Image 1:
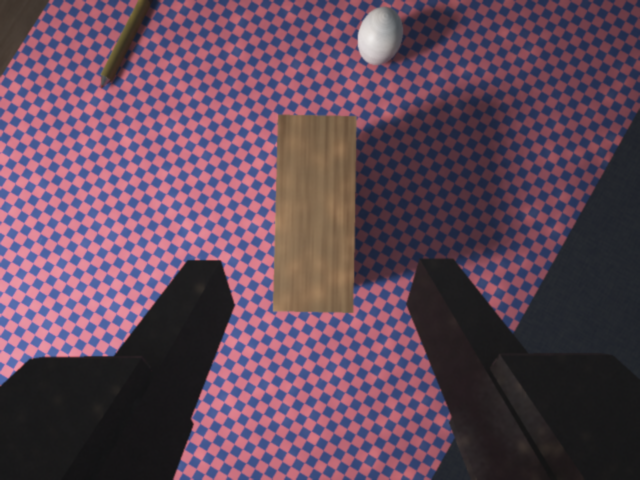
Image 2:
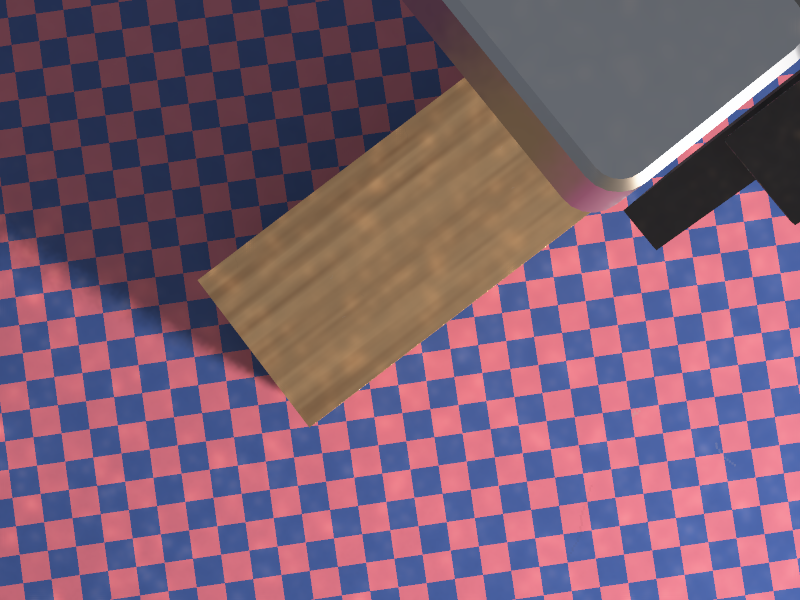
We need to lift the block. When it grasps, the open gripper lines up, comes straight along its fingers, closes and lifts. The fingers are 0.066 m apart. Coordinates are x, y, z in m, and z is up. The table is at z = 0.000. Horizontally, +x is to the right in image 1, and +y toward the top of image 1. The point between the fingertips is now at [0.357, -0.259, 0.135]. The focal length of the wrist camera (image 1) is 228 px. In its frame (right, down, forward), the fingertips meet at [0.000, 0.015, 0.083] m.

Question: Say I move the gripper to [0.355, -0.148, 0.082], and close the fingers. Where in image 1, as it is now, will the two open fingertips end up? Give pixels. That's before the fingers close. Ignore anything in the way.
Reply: [261, 85] and [370, 85]

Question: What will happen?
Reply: The fingers miss it, and close on air.
